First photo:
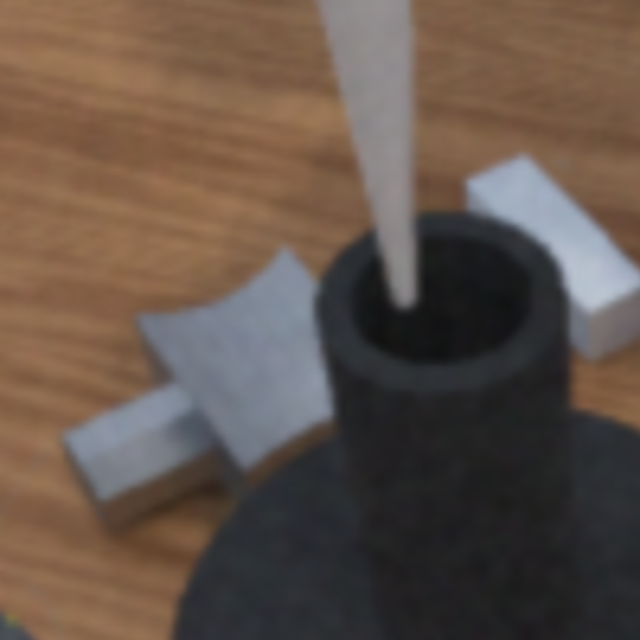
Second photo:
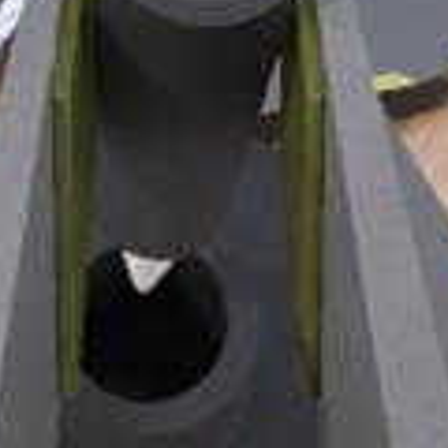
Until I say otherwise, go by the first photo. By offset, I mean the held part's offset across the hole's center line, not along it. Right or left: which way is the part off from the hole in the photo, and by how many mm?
Left, 3.2 mm
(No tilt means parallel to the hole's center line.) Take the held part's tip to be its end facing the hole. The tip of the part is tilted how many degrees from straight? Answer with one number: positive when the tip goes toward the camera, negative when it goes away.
+3°
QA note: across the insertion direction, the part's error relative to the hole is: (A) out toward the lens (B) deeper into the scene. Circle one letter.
A
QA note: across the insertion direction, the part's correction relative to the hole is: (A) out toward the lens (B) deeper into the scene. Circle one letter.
B
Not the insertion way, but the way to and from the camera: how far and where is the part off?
1.3 mm too close to the camera
